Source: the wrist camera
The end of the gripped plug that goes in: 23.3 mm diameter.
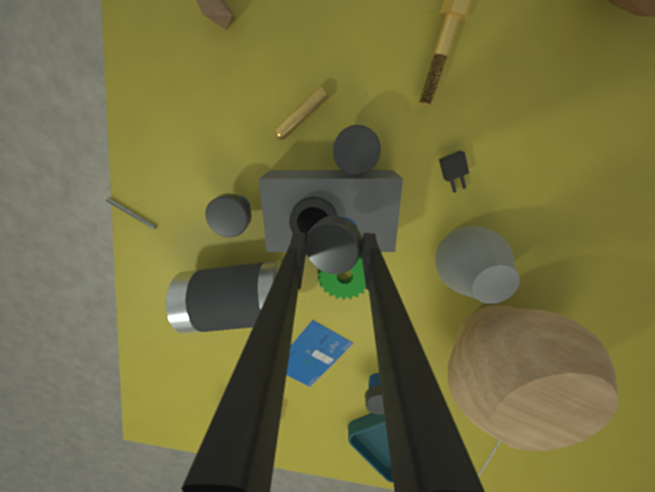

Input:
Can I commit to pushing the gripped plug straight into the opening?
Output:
No. Tilt the gripped plug's tail end 15 degrees right, pivoting on its leading end. Move the gripped plug 21.8 mm left and 2.2 mm away from the camera. Then push it straight in.
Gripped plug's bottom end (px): [344, 229]
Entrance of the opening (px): [313, 223]
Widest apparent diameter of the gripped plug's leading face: 27 px
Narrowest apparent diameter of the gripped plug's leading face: 24 px
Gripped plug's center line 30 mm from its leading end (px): [332, 247]
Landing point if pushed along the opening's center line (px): [343, 221]
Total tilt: 15 degrees
